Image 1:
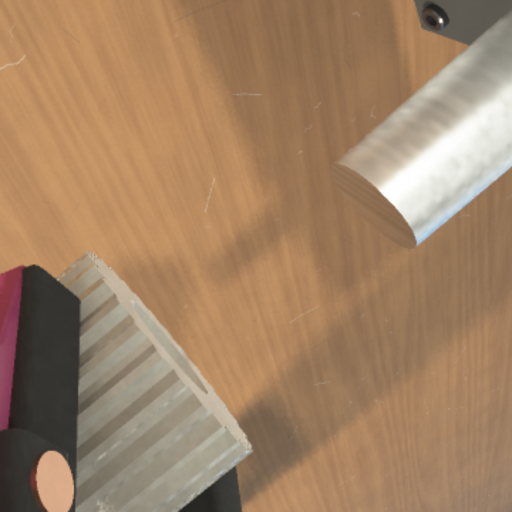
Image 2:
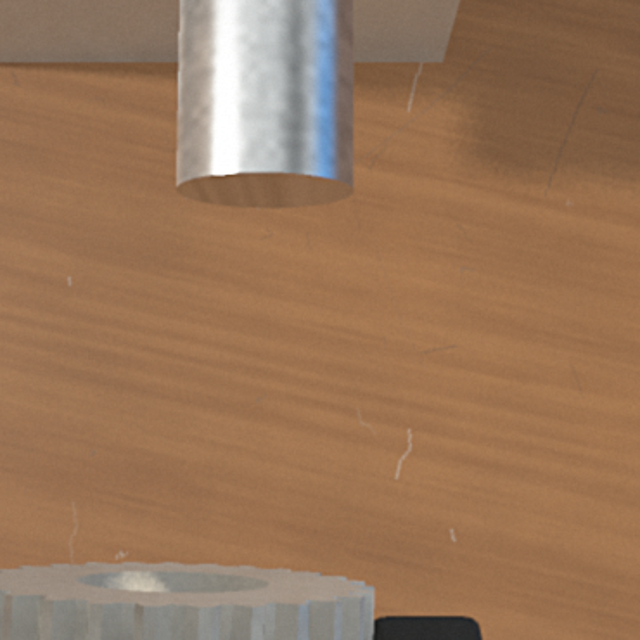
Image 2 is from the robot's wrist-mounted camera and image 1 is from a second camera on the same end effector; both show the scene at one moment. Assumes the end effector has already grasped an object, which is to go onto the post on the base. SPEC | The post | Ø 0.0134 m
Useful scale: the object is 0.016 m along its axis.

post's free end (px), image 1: (371, 206)
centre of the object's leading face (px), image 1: (168, 345)
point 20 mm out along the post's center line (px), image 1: (242, 316)
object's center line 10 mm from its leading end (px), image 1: (102, 400)
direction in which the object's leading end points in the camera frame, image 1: [0.76, -0.64, -0.06]
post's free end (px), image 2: (265, 191)
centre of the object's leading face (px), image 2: (174, 581)
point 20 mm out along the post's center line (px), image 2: (262, 459)
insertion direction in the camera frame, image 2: [0.00, -0.99, 0.17]
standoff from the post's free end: 28.5 mm
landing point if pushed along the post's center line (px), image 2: (182, 188)
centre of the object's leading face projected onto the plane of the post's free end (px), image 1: (363, 178)
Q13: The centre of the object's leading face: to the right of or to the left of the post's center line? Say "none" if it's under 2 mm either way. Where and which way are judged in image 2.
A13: left
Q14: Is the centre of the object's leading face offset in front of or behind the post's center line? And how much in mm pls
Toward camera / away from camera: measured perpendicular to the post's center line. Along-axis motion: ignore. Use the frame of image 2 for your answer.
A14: 0.4 mm in front
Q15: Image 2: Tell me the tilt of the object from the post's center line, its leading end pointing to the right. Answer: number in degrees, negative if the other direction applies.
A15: 2
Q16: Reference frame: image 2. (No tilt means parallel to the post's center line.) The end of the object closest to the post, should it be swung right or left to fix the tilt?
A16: It should be swung left.
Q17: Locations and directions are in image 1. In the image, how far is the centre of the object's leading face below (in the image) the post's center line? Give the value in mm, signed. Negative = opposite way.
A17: -2.9
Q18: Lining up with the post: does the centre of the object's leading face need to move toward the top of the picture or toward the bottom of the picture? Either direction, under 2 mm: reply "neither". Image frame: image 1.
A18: down
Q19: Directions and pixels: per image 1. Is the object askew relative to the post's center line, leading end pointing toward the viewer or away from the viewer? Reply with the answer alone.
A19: away
